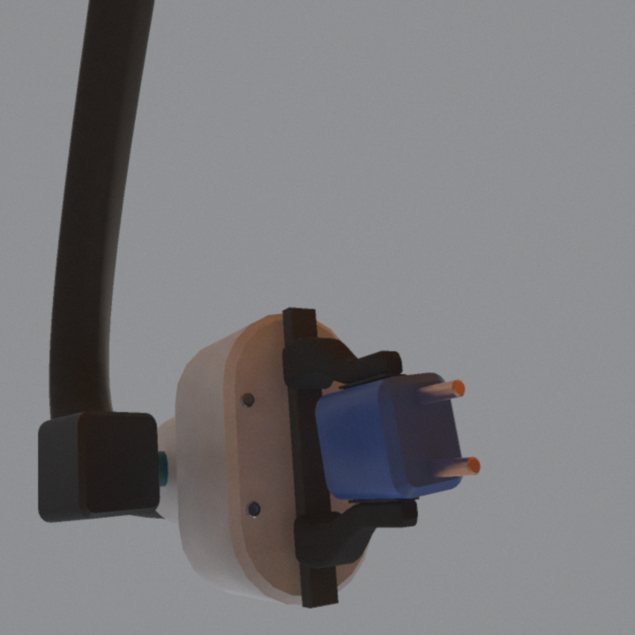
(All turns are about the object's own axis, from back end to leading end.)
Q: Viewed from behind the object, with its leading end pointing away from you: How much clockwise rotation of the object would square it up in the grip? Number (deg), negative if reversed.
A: -6
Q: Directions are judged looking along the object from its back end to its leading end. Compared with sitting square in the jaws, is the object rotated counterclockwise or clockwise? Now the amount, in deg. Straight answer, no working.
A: Clockwise, 6 degrees
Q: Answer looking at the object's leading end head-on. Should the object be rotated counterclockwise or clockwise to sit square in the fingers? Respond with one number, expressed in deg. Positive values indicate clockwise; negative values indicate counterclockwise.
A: 6
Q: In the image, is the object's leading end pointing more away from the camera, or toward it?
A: Toward
